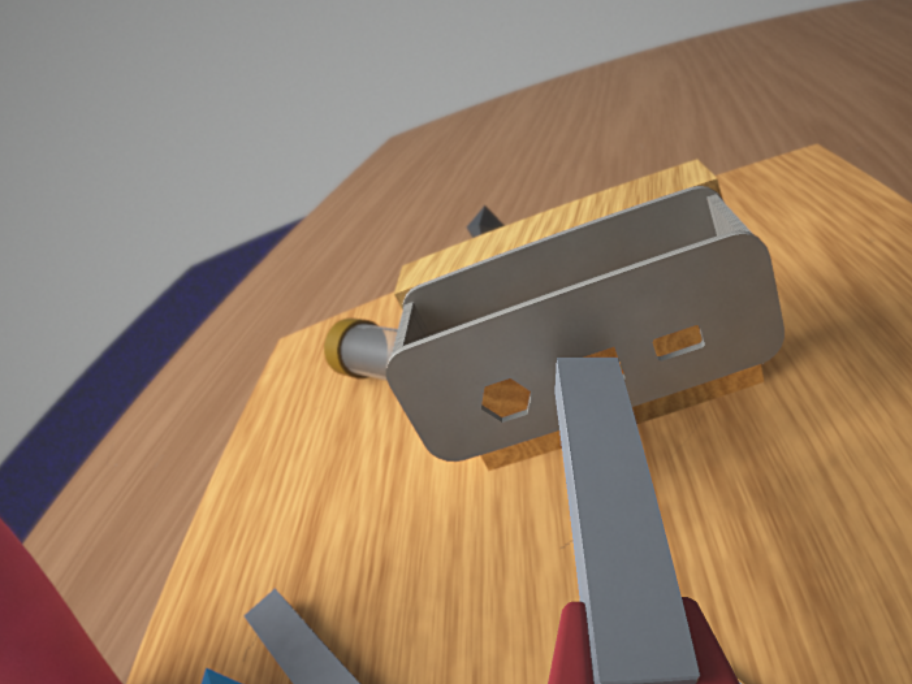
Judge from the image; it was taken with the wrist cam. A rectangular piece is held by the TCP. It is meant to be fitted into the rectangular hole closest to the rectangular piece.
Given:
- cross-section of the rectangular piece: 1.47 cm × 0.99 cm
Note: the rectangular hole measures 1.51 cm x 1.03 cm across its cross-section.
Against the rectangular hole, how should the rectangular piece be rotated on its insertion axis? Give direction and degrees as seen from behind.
Anticlockwise 22°
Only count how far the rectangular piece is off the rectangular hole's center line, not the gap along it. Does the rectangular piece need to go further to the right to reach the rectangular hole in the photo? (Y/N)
Y
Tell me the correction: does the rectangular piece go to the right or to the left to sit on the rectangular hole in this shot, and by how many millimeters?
To the right, 1.6 millimeters
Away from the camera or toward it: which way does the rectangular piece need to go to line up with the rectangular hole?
away
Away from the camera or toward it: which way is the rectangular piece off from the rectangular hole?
toward
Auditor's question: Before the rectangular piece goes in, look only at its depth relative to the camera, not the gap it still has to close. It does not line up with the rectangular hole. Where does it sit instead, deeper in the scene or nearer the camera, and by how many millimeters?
Nearer the camera, 3.8 mm
